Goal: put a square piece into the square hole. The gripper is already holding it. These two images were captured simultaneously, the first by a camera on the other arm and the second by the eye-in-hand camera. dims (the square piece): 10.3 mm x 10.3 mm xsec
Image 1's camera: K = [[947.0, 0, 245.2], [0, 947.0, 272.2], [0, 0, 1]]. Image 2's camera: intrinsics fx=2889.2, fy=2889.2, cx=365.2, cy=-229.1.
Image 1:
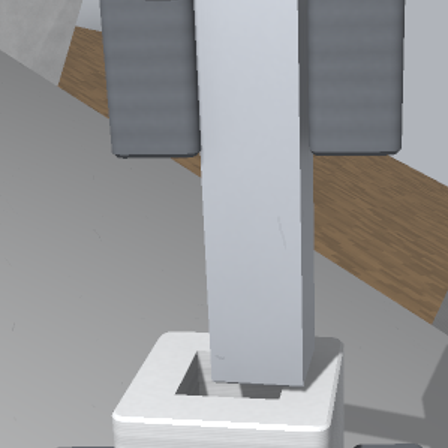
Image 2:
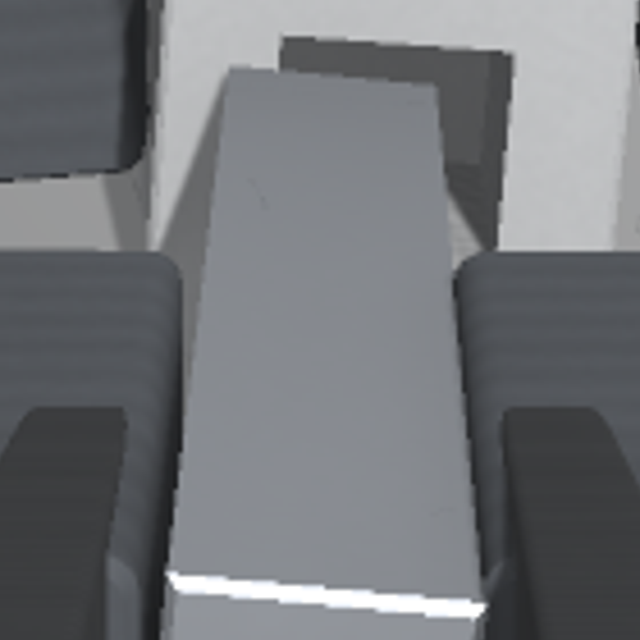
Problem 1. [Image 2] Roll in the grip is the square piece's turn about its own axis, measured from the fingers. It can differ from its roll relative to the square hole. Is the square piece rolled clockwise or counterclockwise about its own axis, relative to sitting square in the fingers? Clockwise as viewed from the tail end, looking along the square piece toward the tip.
Clockwise
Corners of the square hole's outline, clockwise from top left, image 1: (197, 350), (292, 354), (279, 399), (174, 394)

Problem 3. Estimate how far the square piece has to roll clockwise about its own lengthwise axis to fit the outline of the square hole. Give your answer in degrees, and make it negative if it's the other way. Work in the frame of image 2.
-2
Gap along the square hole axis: 0.7 mm
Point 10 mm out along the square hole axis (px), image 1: (232, 292)
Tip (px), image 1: (265, 366)
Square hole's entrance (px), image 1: (235, 373)
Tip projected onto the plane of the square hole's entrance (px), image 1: (265, 371)
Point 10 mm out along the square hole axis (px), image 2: (392, 227)
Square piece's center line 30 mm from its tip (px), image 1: (257, 106)
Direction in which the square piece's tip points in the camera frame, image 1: [0.03, 0.94, 0.34]
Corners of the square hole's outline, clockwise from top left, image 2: (280, 35), (515, 52), (494, 272), (264, 256)
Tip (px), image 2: (321, 170)
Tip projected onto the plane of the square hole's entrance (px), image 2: (321, 166)
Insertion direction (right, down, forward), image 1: [0.03, 0.94, 0.34]
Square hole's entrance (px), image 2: (388, 155)
